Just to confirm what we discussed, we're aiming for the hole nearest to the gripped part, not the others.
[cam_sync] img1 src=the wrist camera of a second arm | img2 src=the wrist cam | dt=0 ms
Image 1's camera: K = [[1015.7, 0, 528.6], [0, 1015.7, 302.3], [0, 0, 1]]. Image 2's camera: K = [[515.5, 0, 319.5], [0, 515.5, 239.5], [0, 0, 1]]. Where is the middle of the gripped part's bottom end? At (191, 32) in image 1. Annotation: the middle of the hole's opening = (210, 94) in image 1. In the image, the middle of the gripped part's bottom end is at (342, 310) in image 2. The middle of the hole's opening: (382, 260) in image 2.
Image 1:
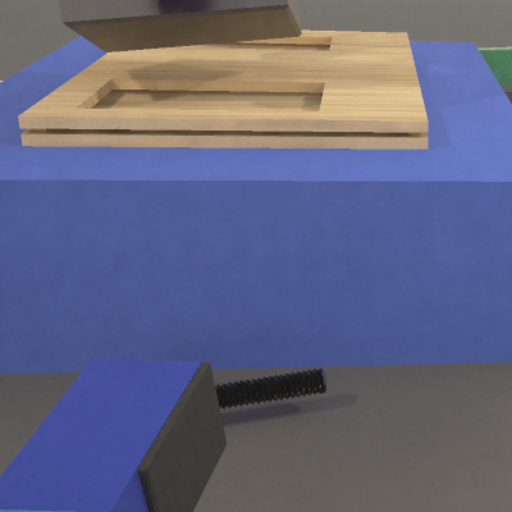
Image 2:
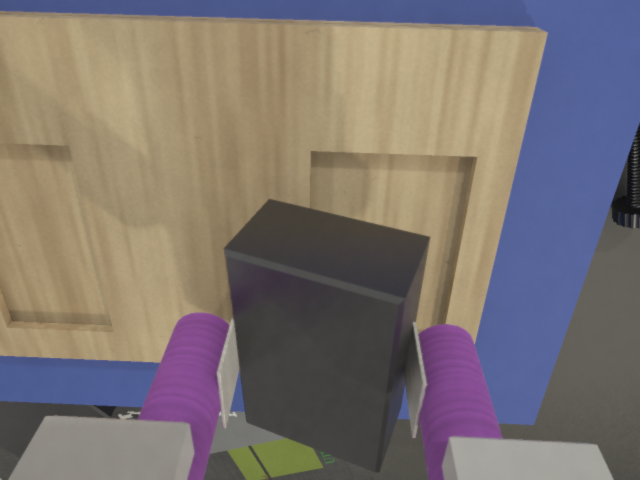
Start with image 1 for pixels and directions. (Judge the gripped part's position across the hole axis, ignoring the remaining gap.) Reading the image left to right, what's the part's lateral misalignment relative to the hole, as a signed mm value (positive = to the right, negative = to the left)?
-3.7 mm

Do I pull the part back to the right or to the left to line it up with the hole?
right

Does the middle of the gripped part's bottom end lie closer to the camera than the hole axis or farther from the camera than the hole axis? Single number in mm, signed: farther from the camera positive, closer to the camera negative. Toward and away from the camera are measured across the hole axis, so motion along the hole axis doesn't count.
+11.3

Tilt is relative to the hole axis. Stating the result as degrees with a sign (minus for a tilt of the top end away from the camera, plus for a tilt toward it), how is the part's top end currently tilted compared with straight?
-21°

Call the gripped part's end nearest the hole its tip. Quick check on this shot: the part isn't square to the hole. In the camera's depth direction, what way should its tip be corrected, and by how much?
Away from the camera, 21°

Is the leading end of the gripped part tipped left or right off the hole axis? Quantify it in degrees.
3 deg right

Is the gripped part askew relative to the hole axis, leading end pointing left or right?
Right
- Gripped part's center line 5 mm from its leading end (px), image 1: (189, 13)
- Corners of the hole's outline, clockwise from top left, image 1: (75, 108), (111, 78), (325, 82), (319, 111)
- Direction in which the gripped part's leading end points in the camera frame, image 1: [0.11, 0.99, 0.06]
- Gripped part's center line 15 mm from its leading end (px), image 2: (319, 353)
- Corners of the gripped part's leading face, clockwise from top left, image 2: (275, 201), (426, 236), (399, 401), (283, 362)
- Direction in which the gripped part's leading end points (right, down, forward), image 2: [0.38, -0.55, 0.74]
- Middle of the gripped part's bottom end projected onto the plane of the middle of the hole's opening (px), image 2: (342, 275)
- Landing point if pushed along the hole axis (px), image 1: (195, 86)

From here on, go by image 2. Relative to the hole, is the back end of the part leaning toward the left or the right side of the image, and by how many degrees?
Toward the left side, 21 degrees

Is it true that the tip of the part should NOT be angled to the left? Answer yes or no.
no

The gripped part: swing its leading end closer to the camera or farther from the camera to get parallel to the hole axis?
Farther

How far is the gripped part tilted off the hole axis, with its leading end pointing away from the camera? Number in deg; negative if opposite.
-4
